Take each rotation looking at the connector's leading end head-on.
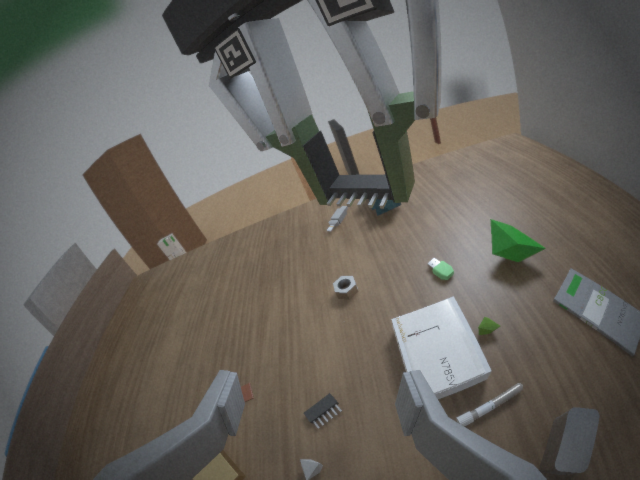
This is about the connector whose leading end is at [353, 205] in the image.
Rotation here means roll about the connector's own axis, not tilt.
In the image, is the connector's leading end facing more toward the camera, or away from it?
Toward

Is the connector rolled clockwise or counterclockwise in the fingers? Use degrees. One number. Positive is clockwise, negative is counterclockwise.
4
